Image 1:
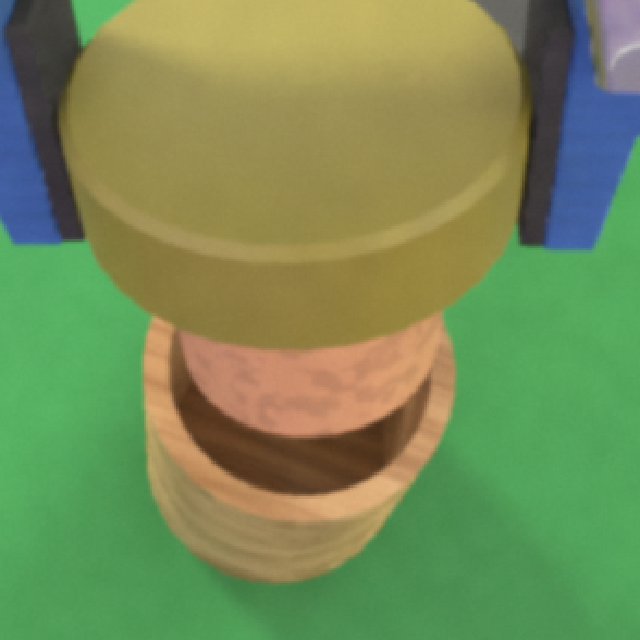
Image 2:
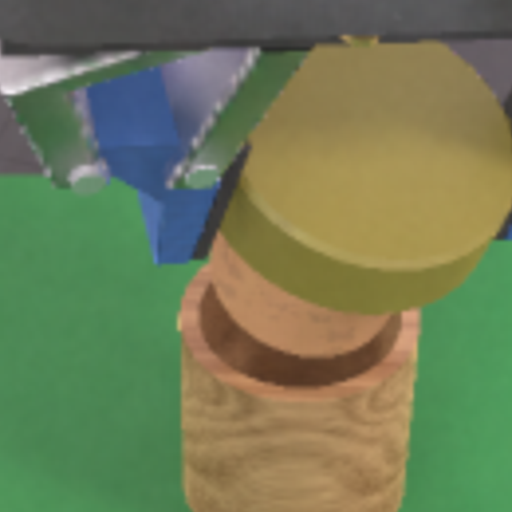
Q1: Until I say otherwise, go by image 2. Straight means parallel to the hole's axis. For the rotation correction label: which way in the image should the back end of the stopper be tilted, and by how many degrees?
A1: Left, 14°

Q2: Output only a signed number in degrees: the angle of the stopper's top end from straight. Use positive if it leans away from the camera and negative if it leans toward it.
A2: -13

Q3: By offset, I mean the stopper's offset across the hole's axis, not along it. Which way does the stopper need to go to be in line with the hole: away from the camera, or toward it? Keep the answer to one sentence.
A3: It needs to go away from the camera.

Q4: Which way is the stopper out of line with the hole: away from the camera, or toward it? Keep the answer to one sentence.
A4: It is out of line toward the camera.

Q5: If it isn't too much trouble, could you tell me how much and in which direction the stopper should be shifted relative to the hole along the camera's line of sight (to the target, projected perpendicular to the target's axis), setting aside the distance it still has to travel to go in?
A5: 0.9 mm away from the camera
